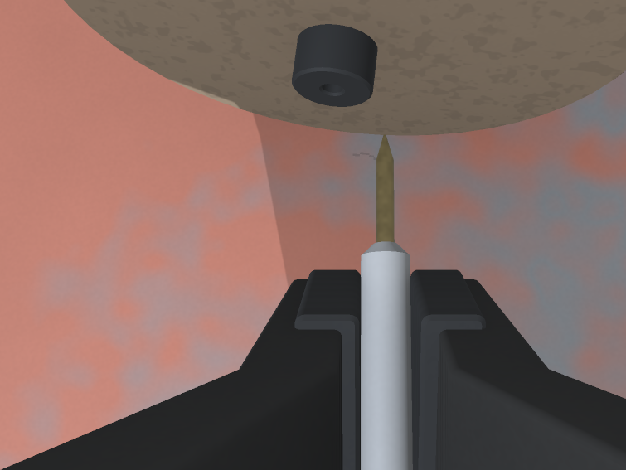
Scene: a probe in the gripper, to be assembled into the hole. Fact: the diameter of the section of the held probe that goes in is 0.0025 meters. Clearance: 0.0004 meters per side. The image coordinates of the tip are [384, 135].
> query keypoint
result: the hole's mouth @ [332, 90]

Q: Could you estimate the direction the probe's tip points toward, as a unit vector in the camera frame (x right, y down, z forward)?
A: [0.00, -0.98, 0.20]

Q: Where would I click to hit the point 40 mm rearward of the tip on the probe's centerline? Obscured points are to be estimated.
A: [386, 427]

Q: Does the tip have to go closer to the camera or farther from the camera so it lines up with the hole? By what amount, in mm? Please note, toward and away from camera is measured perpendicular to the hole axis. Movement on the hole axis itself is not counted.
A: Farther, 5 mm

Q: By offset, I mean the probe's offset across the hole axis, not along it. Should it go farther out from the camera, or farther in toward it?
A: Farther out from the camera, 5 mm.

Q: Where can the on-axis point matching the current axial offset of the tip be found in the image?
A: [325, 140]

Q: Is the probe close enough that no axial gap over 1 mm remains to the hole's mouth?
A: No

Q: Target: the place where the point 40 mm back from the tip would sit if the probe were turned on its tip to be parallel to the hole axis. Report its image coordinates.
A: [353, 426]

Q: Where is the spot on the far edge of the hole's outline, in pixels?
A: [331, 94]

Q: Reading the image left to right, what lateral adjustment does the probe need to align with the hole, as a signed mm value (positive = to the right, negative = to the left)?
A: -8 mm

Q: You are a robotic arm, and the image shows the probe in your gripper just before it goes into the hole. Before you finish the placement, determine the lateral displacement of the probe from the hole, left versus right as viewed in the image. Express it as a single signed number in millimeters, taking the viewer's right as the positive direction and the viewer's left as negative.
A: +8 mm
